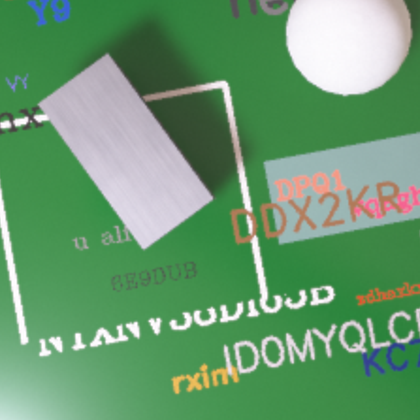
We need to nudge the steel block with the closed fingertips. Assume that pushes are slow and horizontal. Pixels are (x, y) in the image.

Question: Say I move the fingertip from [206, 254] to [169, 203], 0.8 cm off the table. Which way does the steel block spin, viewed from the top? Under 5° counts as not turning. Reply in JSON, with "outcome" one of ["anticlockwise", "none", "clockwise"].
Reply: {"outcome": "none"}
